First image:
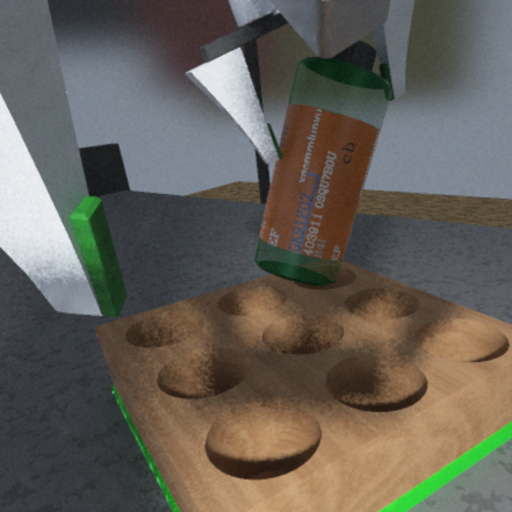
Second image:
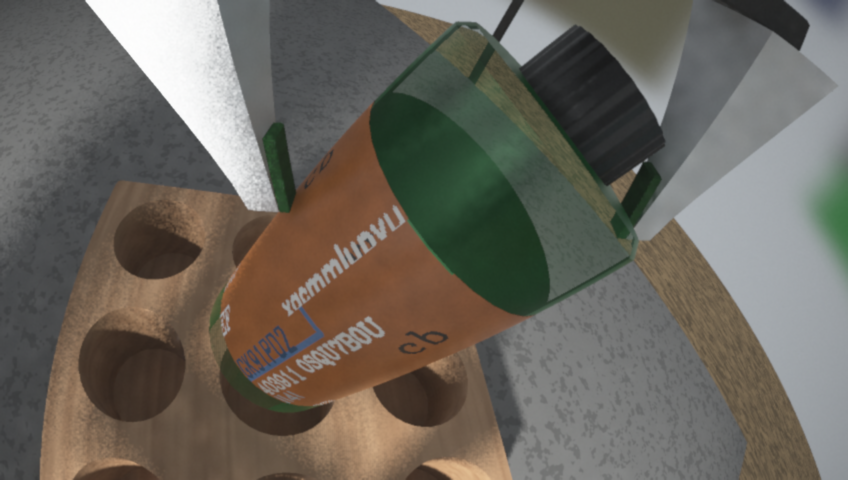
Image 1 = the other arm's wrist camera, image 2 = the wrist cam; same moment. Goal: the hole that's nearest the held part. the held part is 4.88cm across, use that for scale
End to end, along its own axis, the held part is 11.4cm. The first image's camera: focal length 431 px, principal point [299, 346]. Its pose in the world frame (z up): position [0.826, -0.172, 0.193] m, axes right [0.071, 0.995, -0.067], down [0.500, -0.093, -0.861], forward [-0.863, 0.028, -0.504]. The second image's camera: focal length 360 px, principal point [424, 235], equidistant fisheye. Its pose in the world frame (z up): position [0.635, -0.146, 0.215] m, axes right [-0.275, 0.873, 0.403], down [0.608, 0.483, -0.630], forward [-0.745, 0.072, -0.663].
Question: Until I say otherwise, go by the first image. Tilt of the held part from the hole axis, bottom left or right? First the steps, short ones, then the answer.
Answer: Bottom at [294, 272]
50 mm back along its center line: [317, 183]
If it were straight, that would be at [288, 181]
The difference has a component of 29.8 px right
At about 1.89 px/mm, that's 29.8 / 1.89 = 15.8 mm
Its back end leans asin(15.8 / 50) = 18° that way, so its bottom points left
Answer: Left

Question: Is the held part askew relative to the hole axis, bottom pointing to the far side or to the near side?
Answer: Near side

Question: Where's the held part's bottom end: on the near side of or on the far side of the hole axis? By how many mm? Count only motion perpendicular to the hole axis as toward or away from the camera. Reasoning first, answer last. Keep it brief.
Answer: The first image: bottom at [294, 272], hole at [302, 333]
The second image: bottom at [278, 339], hole at [279, 376]
Let g be the gap along the axis, d the offset away from the first image's camera, and s the offset to the right in the first image
s ≈ -2.1 mm
In the first image it looks 35.2 mm out along the axis: 0.88 g + 0.48 d = 35.2
In the second image it looks 11.9 mm out along the axis: 0.31 g + 0.89 d - 0.32 s = 11.9
Solving: g = 40.9 mm, d = -1.6 mm
Answer: Near side, 1.6 mm
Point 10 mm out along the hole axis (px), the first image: [301, 318]
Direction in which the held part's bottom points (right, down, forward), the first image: [-0.25, 0.90, 0.36]
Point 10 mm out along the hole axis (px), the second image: [280, 369]
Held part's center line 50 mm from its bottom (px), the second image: [368, 272]
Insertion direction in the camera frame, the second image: [-0.40, 0.63, 0.66]
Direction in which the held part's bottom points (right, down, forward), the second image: [-0.69, 0.51, 0.51]
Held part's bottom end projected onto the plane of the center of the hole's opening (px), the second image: [272, 377]
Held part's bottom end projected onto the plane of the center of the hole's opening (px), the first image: [299, 334]

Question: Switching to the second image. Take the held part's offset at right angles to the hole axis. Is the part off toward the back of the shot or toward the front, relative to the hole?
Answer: Toward the front

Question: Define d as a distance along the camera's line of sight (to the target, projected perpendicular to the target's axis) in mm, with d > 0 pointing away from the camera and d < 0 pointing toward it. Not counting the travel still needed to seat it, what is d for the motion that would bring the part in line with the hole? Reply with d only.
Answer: 0.9
